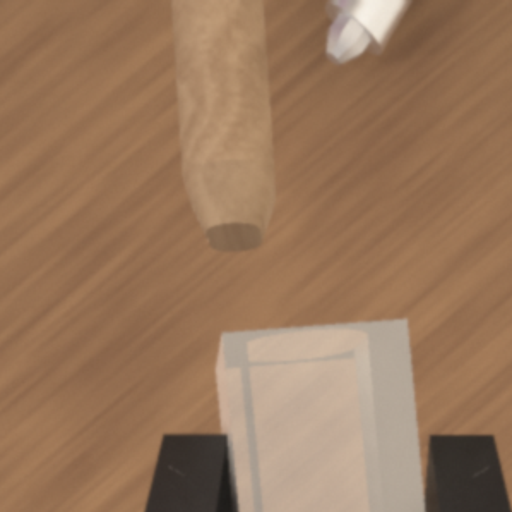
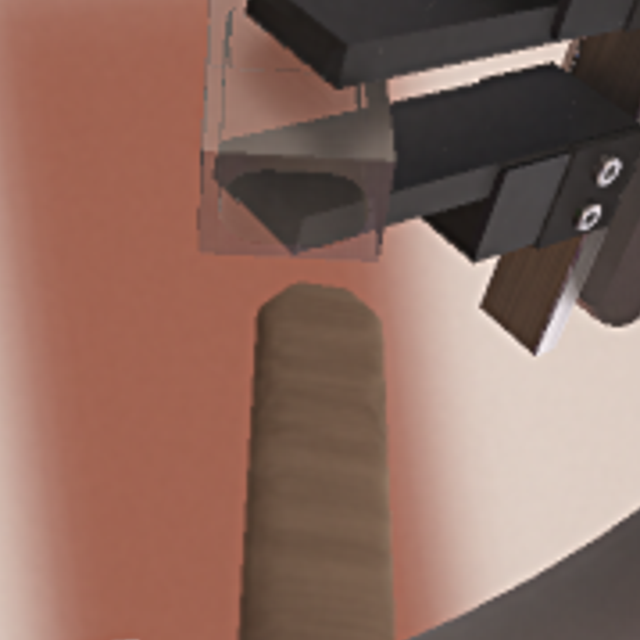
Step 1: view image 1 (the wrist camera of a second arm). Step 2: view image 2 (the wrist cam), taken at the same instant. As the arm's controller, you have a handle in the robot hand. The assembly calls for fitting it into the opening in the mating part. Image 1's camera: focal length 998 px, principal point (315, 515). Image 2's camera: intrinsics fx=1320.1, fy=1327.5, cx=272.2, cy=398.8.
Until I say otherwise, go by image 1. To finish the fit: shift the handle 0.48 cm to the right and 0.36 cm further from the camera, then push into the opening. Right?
Not yet. Swing the handle's tail end 2° nearer to the camera, pivoting on its leading end. Twist it 6° anticlockwise, as seen from its tail end. Then make that move, and slide it straight in.
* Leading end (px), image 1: (234, 238)
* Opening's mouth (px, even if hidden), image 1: (301, 346)
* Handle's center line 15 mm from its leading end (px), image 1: (222, 59)
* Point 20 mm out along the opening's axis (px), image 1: (279, 116)
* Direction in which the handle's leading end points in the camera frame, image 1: [0.07, 1.00, -0.01]
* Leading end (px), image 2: (319, 300)
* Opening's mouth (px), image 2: (293, 208)
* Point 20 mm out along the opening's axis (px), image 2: (295, 338)
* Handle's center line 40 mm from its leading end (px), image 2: (317, 605)
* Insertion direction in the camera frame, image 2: [0.00, -0.74, 0.67]
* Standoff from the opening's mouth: 0.90 cm
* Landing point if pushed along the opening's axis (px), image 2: (317, 245)
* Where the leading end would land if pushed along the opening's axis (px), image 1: (244, 345)
